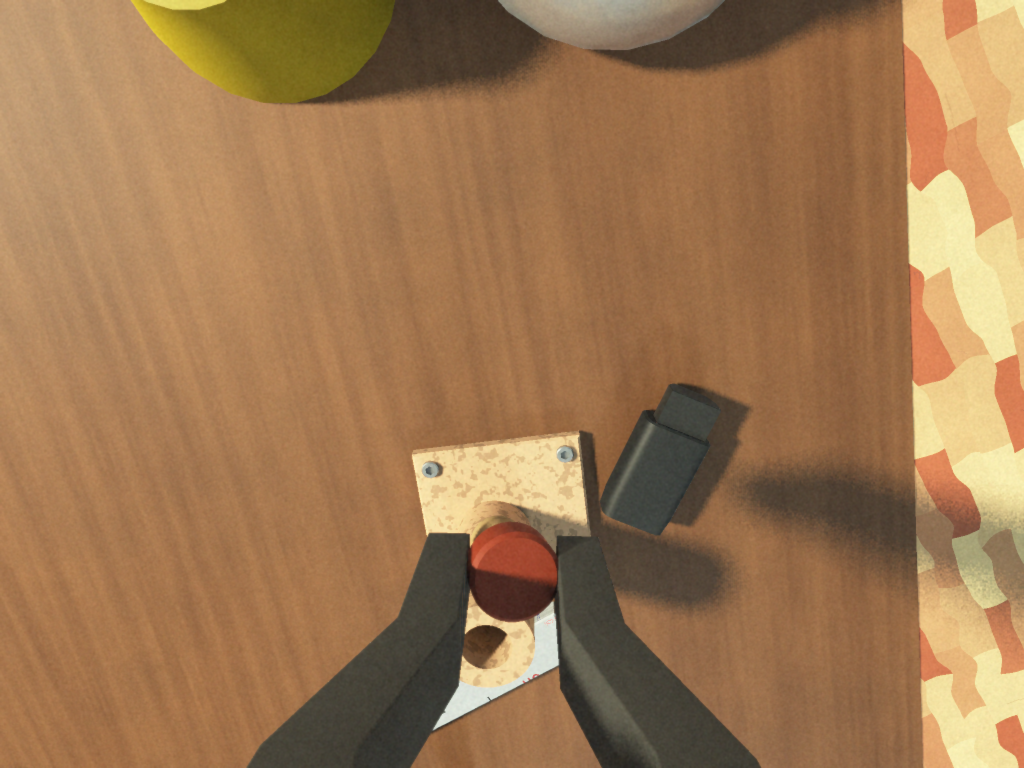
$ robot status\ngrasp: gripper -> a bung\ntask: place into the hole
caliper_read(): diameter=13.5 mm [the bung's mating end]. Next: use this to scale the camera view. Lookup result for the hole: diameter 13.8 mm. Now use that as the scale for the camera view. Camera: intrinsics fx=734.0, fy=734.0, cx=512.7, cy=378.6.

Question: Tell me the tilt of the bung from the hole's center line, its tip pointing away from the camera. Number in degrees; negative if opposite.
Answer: +14
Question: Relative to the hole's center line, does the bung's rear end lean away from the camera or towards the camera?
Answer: Towards
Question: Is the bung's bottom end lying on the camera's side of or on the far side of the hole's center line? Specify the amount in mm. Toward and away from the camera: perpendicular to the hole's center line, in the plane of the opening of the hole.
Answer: 37 mm to the camera's side
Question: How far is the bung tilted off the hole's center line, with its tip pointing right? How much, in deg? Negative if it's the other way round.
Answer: -10
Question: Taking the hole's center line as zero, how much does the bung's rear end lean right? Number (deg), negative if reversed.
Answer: +10
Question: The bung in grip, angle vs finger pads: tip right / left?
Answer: Left
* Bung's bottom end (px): (497, 541)
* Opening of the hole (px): (486, 647)
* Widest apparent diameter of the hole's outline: 52 px
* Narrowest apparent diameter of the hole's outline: 44 px
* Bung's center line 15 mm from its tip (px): (507, 562)
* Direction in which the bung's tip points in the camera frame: [-0.17, -0.07, 0.98]
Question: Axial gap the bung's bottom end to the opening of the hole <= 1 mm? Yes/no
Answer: No
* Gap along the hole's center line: 10 mm
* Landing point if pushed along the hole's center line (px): (498, 521)
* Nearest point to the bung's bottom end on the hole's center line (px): (484, 672)
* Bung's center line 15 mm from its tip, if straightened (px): (494, 577)
